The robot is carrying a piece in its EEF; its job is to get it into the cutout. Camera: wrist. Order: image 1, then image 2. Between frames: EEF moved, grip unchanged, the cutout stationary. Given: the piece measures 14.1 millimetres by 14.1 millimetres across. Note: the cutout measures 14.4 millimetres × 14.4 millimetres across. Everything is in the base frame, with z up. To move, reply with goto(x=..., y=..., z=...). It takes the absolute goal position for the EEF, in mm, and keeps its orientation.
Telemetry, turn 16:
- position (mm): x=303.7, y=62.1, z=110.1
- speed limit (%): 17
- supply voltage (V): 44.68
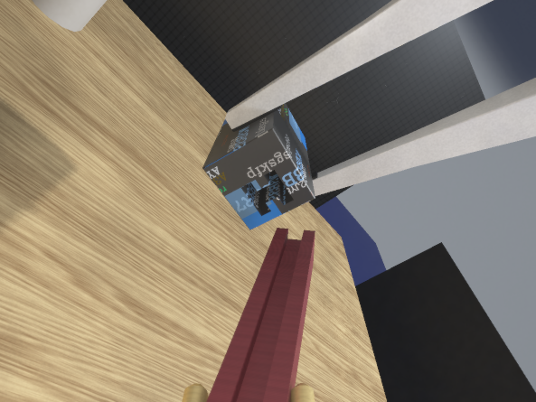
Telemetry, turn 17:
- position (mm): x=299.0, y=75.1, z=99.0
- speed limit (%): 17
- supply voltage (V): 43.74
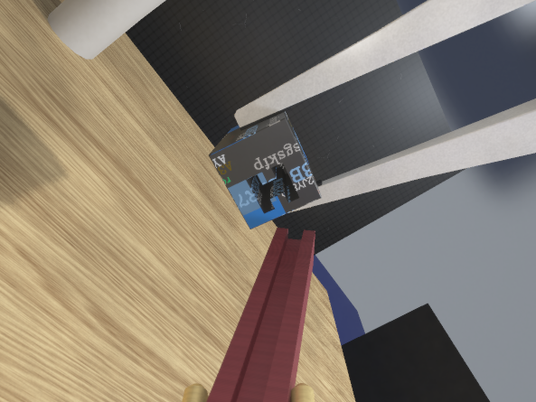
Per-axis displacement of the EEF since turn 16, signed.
x=-4.7, y=13.0, z=-11.1
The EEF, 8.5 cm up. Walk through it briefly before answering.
Now at x=299.0, y=75.1, z=99.0
Move by x=0.0, y=0.0, z=85.0
x: 299.0 + 0.0 = 299.0
y: 75.1 + 0.0 = 75.1
z: 99.0 + 85.0 = 184.0
=> goto(x=299.0, y=75.1, z=184.0)
